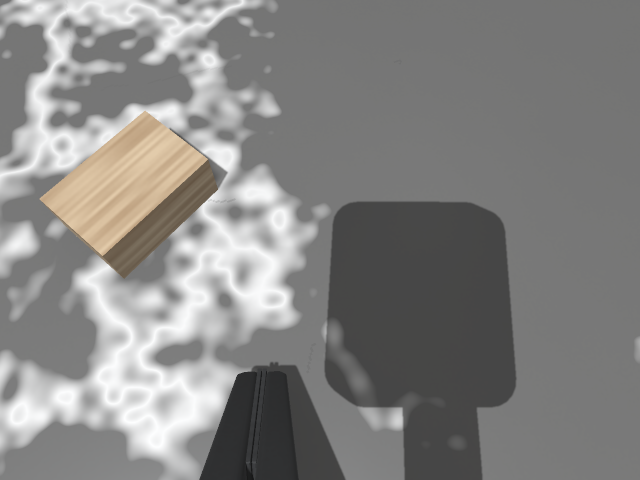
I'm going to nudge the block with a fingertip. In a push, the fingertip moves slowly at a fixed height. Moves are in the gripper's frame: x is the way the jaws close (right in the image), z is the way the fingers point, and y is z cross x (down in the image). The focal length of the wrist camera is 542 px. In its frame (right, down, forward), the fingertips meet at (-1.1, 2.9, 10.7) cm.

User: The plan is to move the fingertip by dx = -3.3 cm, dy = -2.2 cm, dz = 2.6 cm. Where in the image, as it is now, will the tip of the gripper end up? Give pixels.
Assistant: (117, 230)

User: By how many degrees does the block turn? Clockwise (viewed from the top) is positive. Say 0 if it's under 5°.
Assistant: 26

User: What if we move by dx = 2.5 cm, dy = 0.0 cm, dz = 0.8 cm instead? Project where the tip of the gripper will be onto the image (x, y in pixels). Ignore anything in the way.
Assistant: (386, 358)

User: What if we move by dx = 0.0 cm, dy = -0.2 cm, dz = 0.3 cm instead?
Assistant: (263, 368)
